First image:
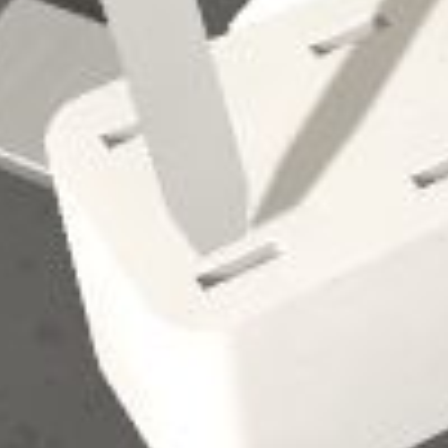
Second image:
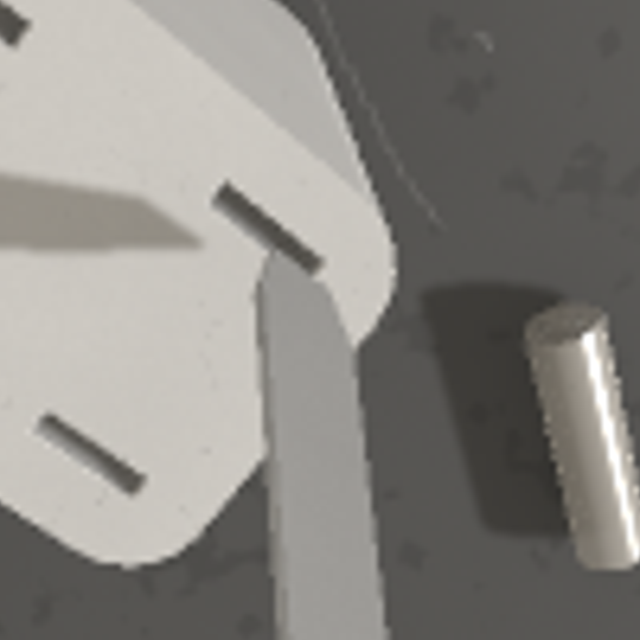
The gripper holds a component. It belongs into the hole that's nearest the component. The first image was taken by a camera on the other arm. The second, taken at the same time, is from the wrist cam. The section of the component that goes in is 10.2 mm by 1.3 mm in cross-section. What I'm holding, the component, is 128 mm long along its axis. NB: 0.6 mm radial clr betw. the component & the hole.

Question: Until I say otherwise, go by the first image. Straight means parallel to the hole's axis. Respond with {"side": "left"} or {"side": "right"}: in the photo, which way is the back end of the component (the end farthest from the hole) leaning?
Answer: {"side": "left"}

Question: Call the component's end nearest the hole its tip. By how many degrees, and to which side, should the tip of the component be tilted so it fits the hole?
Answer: 6° to the left

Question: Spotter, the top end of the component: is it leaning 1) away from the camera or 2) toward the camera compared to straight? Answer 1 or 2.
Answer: 1

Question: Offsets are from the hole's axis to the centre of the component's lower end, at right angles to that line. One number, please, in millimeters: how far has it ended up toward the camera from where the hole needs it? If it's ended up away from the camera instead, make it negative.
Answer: +1.6 mm

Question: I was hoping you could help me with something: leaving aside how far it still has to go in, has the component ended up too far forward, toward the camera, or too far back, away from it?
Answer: forward

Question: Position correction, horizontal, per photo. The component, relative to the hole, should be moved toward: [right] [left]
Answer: Right
